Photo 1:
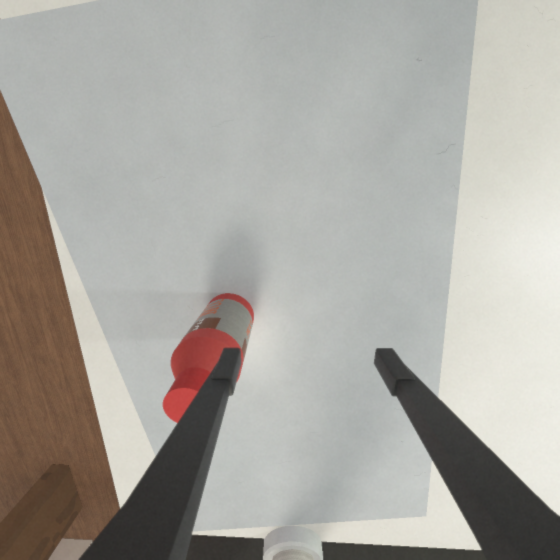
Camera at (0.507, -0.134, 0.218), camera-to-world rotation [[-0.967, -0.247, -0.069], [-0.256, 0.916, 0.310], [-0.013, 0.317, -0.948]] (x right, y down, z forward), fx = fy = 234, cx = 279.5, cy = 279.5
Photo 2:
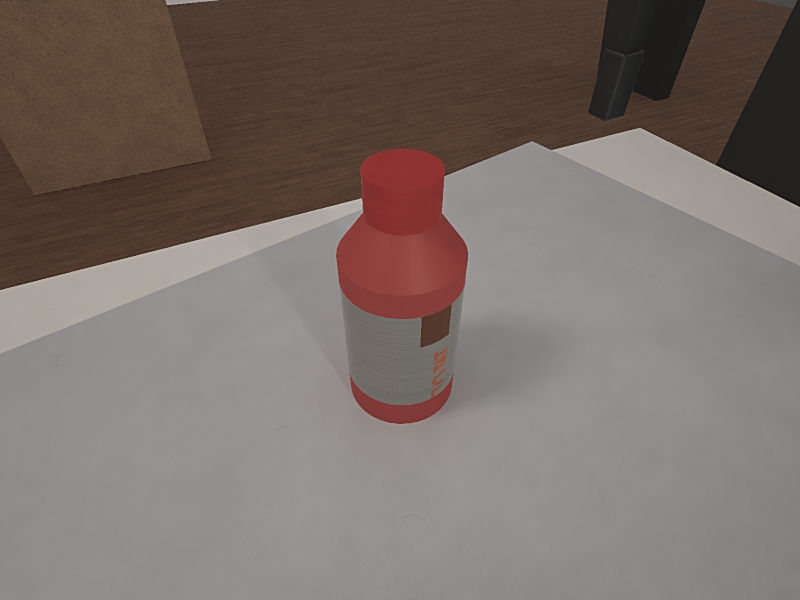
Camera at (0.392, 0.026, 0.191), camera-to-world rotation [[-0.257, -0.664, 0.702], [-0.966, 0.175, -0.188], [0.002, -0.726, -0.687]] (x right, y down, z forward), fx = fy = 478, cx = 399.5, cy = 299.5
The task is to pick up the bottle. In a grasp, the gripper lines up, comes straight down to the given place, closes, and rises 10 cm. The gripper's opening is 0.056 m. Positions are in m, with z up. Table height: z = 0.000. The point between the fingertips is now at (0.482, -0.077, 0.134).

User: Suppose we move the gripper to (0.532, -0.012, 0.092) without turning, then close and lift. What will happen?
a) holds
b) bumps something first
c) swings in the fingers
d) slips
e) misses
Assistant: a

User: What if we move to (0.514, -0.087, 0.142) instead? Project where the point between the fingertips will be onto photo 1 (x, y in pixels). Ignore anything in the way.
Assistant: (234, 326)

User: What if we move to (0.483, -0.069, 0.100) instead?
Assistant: (294, 329)

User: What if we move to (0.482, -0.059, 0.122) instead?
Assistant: (294, 369)

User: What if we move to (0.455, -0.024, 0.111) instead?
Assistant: (320, 414)

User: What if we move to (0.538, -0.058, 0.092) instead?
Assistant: (200, 317)

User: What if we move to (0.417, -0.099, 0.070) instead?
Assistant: (399, 291)

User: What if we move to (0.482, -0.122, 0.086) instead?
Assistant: (322, 236)

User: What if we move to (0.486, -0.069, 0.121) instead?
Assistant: (291, 350)
